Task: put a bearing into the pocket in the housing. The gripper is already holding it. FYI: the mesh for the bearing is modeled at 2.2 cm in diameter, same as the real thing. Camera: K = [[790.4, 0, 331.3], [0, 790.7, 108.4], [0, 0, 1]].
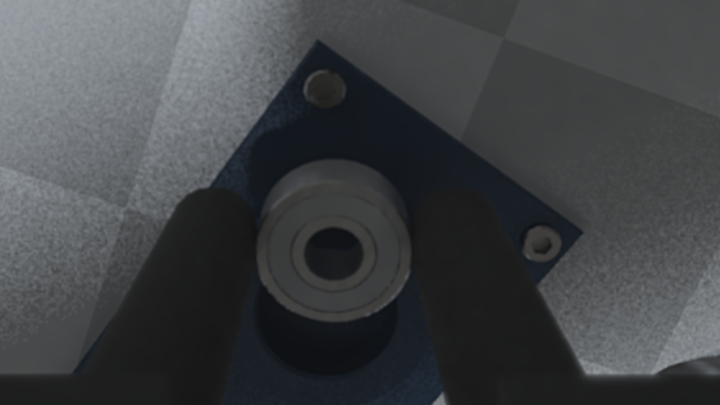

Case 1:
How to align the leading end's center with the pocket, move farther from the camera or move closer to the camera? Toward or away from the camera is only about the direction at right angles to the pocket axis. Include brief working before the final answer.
Leading end at (334, 228), pocket at (327, 315)
Gap along the axis ≈ 4.9 mm
Pushed straight in, it lands at (334, 215)
Its miss has a component of 100.2 px closer to the camera
Scale that way ≈ 5.84 px/mm
Offset = 100.2 / 5.84 = 17.2 mm
Answer: farther

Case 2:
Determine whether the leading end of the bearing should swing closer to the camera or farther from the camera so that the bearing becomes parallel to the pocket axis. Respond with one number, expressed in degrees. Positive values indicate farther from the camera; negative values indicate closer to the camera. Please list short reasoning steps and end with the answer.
If it were straight, the bearing would be seen about 24° from end-on
It's seen about 27° from end-on
Its tail end leans 27 - 24 = 3° farther from the camera, so its leading end points closer to the camera
Answer: 3

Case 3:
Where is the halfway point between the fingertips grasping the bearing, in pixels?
(333, 235)

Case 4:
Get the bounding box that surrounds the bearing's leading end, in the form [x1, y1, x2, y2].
[260, 159, 408, 293]

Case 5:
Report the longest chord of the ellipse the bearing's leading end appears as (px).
149

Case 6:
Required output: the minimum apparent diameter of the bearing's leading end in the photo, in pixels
133

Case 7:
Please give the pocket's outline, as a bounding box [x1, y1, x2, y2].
[256, 250, 398, 377]

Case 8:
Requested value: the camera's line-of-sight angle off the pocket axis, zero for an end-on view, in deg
30

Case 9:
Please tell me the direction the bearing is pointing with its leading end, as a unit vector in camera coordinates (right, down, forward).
[0.01, -0.31, 0.95]

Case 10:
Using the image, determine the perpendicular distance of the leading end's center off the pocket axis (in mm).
17.2
